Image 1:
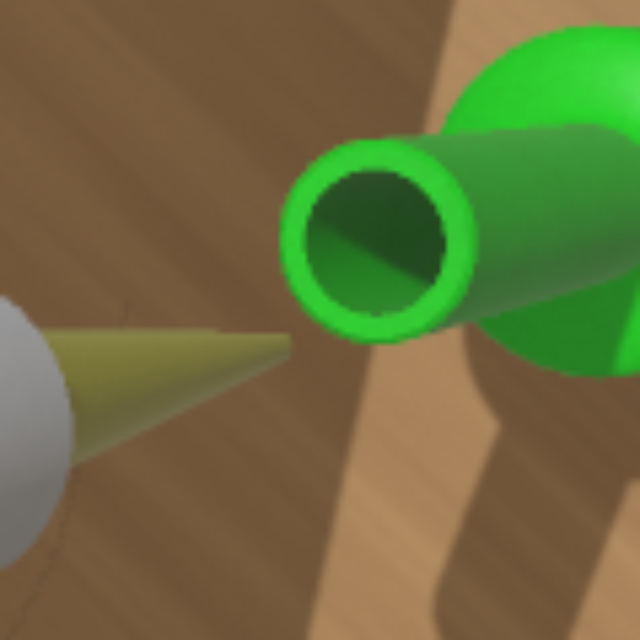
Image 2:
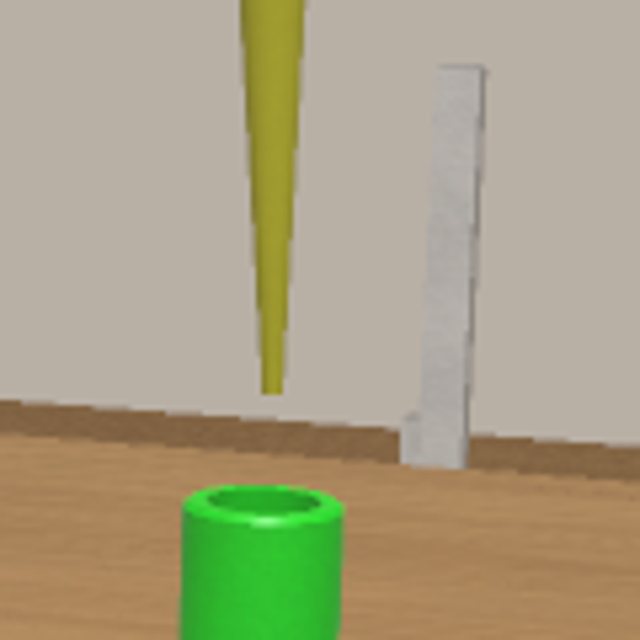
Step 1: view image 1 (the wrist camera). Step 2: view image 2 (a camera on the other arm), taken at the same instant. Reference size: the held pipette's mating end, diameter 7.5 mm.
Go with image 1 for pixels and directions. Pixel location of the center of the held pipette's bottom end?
x=279, y=346

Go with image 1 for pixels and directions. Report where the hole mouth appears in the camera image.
x=374, y=242

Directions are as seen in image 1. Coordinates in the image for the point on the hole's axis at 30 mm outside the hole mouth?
x=196, y=275

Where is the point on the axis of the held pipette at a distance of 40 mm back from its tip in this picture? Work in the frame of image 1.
x=38, y=402

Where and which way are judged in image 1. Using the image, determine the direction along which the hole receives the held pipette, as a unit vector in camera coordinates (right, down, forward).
[0.30, 0.00, 0.95]

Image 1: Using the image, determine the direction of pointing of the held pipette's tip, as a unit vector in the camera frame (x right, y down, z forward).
[0.25, 0.02, 0.97]

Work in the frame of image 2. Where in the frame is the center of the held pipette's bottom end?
x=272, y=393

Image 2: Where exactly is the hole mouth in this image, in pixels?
x=264, y=500

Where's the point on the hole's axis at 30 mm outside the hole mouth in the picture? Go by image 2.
x=279, y=68

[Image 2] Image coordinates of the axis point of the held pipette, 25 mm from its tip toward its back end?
x=272, y=42

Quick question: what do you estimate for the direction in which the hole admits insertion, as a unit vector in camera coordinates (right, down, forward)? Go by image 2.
[-0.03, 0.98, 0.20]

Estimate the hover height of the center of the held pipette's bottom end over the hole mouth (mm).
6.5 mm

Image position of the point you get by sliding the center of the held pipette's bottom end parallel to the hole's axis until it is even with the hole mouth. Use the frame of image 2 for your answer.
x=269, y=482

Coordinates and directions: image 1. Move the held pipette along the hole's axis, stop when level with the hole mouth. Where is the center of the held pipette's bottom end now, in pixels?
x=315, y=337

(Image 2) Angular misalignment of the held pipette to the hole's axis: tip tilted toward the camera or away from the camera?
Away

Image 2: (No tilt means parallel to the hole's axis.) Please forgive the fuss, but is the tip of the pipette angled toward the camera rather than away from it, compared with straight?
No

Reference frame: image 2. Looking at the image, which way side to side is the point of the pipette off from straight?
Right

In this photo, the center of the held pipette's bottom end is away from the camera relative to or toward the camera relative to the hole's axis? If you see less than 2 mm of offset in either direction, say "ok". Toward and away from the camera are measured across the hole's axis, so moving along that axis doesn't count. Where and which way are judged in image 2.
Away

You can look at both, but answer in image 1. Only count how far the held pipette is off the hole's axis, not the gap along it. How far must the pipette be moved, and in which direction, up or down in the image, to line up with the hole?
4.3 mm up
